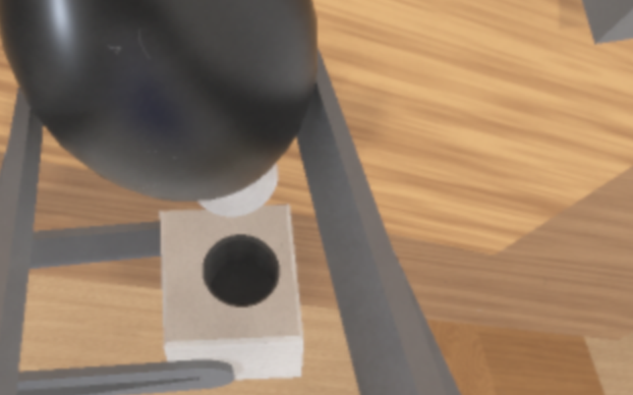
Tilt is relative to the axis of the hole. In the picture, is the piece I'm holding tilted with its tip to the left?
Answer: No
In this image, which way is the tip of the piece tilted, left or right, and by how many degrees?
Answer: Right, 11 degrees
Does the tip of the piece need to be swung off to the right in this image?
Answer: No.
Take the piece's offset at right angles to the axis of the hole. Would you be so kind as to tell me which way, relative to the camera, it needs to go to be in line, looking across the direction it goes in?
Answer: Away from the camera
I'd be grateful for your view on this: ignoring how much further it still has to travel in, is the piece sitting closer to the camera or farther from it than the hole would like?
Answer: closer
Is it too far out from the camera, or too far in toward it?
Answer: Too far in toward the camera, 6.9 mm.
